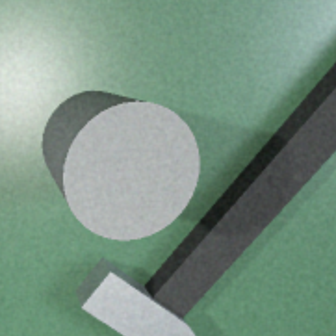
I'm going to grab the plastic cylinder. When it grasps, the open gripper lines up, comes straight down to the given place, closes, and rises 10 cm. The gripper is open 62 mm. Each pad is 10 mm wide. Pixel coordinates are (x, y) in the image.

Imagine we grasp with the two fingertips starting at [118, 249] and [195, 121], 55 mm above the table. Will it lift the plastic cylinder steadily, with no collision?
No.
